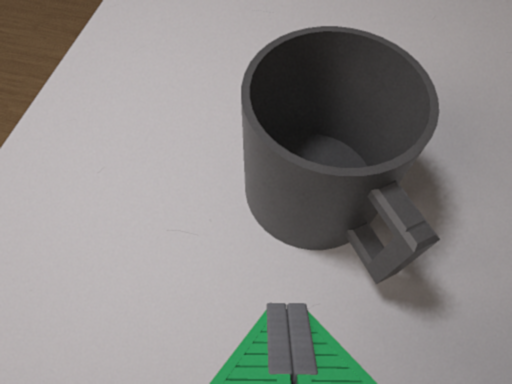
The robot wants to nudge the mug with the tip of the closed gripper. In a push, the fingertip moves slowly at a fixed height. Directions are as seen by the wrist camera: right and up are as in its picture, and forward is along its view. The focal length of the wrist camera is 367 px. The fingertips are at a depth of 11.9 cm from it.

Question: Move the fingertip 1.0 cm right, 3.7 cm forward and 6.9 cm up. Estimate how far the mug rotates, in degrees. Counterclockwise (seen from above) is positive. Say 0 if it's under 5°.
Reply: -17
